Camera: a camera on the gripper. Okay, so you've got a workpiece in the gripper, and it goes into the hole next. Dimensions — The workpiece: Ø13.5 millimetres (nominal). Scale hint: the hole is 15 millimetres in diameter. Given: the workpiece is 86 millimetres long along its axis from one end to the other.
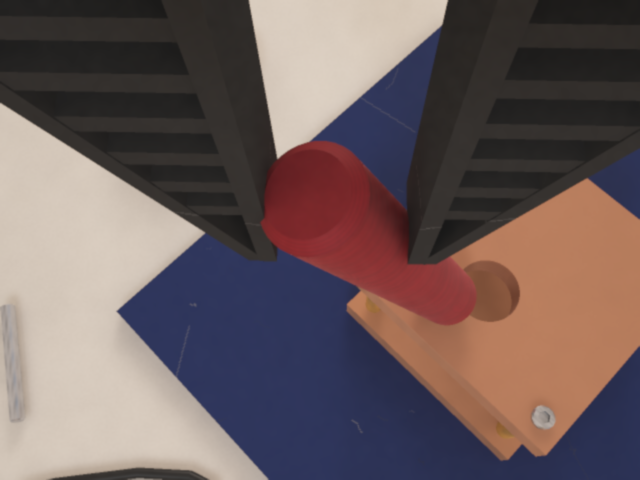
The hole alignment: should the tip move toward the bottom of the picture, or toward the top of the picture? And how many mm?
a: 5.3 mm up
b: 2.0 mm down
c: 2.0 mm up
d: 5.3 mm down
c
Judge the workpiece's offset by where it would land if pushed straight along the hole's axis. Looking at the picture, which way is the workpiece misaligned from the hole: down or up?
Down
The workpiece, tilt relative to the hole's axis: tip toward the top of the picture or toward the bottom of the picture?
Up
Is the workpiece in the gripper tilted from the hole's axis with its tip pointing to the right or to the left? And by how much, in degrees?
Right, 20°
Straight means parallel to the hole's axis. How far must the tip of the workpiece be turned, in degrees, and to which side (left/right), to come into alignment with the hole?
20 degrees, left
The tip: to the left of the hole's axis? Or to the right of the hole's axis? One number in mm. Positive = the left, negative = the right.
9.8
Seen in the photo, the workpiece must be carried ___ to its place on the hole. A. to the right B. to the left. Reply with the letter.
A
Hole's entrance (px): [487, 290]
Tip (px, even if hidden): [447, 296]
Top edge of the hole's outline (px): [485, 260]
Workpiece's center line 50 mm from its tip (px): [391, 255]
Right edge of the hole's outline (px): [519, 290]
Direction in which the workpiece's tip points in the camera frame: [0.35, 0.20, 0.92]
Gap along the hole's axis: 2.0 mm
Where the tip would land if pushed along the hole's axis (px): [446, 299]
